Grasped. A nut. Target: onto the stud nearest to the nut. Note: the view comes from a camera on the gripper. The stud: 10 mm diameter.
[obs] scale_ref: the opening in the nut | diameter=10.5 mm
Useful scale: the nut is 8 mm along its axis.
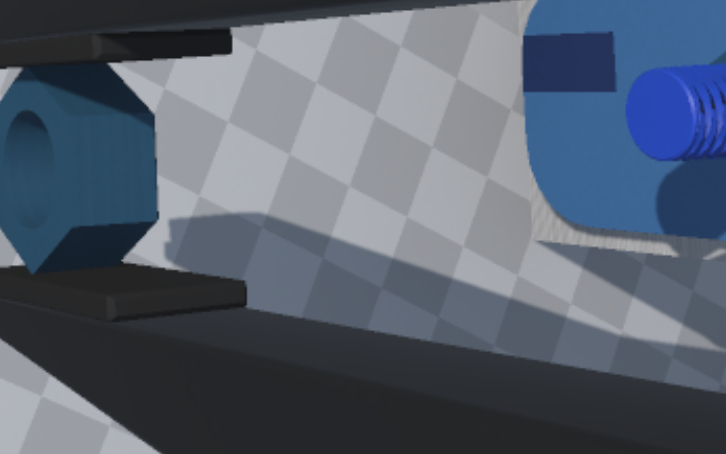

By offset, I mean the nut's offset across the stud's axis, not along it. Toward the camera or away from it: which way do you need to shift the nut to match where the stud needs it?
Toward
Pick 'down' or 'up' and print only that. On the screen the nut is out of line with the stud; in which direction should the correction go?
up
